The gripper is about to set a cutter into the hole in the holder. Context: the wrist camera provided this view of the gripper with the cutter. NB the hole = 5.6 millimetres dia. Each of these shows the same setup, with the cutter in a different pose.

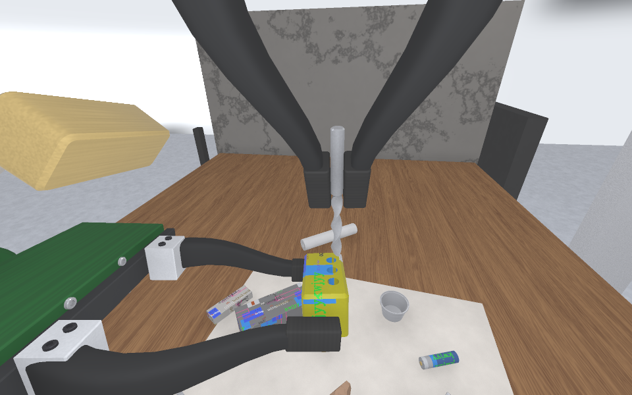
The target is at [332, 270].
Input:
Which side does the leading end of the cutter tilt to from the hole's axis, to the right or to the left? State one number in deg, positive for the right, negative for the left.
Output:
-1

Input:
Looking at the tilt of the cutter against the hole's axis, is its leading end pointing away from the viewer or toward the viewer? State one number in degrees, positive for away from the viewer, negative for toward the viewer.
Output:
16

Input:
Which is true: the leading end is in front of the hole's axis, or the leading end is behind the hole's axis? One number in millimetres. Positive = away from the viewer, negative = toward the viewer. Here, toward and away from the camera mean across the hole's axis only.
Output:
2.3

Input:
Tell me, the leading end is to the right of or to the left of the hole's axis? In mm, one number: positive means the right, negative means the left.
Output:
2.2

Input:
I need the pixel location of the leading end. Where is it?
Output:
[336, 252]

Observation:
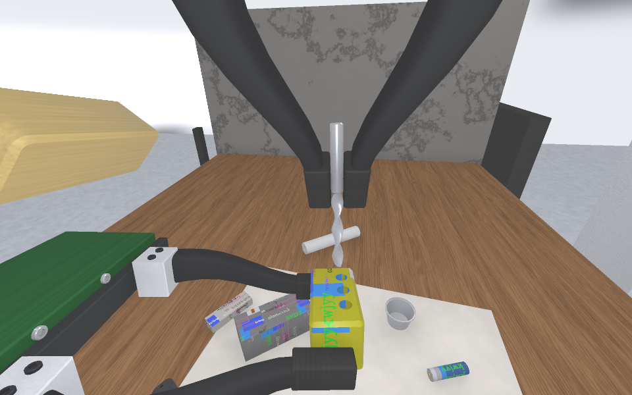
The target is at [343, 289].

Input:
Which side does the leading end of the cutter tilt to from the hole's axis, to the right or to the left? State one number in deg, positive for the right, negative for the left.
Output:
0

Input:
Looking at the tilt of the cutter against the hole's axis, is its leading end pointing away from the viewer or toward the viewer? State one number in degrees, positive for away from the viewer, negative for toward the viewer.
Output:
0

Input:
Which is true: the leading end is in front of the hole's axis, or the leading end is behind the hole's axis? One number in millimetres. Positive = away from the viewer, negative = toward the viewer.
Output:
10.1

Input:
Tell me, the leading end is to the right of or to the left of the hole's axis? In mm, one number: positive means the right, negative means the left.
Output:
-2.5

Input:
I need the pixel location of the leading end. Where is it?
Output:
[337, 264]

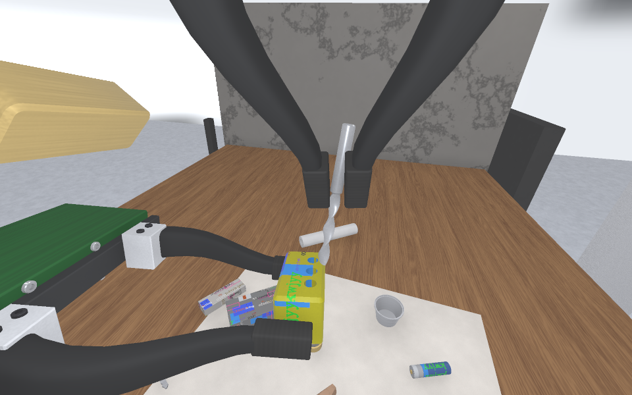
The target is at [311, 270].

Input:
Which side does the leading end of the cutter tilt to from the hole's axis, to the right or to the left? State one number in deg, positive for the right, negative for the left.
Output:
-8

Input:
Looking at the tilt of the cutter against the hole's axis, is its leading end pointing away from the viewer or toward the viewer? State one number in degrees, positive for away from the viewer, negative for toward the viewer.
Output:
1

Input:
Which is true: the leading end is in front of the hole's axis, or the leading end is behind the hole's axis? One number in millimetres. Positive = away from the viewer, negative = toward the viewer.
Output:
2.6

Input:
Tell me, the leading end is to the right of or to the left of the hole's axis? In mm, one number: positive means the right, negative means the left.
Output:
5.1

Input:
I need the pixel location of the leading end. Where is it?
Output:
[322, 262]

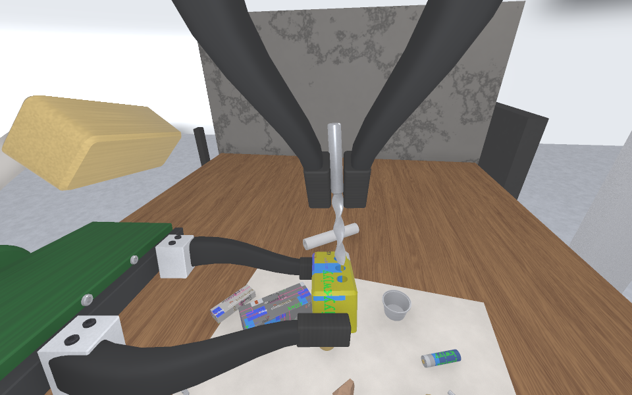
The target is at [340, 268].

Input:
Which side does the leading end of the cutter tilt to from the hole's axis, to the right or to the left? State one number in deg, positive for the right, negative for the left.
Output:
2

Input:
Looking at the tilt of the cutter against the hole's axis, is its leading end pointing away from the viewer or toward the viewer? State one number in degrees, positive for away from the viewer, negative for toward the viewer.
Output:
3

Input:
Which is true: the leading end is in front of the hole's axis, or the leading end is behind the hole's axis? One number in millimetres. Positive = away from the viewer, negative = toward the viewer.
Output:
-8.5

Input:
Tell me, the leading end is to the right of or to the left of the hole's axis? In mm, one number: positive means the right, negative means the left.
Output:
0.1

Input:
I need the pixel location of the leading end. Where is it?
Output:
[340, 262]

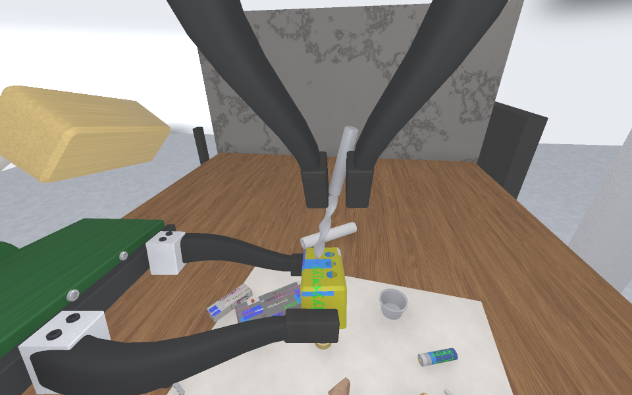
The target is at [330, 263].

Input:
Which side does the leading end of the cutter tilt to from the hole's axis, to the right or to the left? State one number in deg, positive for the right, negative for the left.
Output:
-14

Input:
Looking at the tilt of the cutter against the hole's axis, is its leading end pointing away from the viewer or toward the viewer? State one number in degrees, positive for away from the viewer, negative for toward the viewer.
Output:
13

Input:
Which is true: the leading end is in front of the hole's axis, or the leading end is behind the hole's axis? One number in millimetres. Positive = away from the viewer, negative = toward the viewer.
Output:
-2.2

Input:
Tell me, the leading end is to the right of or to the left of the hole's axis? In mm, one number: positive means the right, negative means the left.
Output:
-6.8

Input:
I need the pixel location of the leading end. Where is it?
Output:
[317, 254]

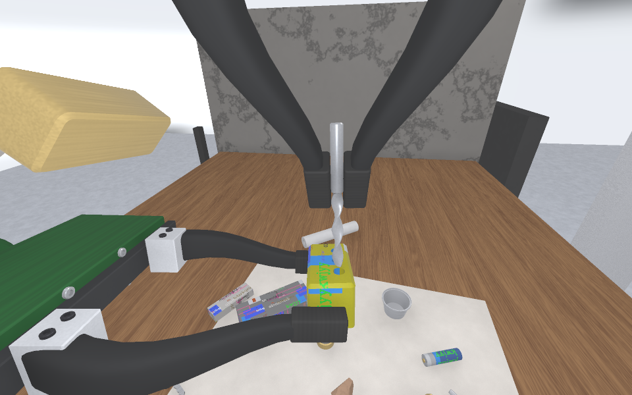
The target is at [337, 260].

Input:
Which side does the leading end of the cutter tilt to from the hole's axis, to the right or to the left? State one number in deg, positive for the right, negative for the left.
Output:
0

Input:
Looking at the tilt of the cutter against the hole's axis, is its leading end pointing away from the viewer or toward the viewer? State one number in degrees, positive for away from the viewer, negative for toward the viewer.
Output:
0

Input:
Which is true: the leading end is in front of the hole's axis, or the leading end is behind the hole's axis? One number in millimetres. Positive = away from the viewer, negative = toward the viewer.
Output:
-5.3

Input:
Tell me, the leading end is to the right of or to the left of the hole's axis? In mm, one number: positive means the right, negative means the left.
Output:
0.1

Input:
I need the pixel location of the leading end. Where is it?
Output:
[337, 264]

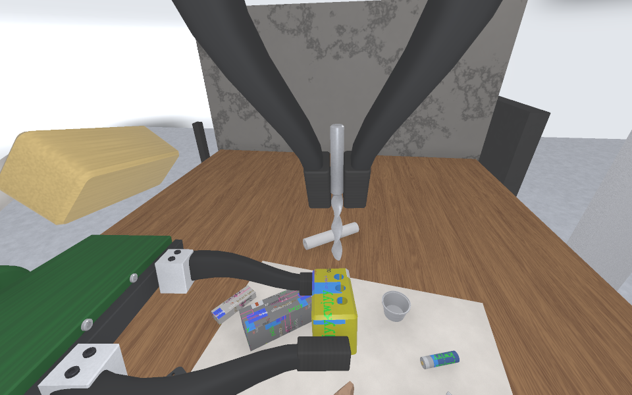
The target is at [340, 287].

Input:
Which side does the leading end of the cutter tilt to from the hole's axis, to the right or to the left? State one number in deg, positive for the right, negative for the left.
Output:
-1

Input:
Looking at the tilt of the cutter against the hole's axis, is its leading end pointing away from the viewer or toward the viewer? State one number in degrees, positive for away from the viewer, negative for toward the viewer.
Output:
9

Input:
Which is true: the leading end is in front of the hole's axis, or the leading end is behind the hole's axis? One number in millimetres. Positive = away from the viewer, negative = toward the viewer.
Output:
-0.4

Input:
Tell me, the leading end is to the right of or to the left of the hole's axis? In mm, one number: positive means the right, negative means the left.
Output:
-1.7

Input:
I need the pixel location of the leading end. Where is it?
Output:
[336, 257]

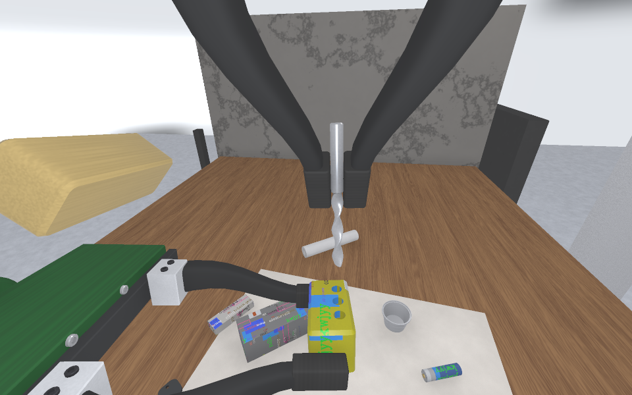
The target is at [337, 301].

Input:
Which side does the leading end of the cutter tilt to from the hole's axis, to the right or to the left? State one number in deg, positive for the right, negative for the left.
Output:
0

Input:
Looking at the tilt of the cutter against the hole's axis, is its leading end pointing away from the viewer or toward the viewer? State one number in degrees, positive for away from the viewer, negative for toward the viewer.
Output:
0

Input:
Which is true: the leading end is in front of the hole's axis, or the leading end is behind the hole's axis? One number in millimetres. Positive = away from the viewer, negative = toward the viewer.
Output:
0.0

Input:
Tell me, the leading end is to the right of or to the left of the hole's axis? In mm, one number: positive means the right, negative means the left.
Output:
0.0

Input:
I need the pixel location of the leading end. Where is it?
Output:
[337, 264]
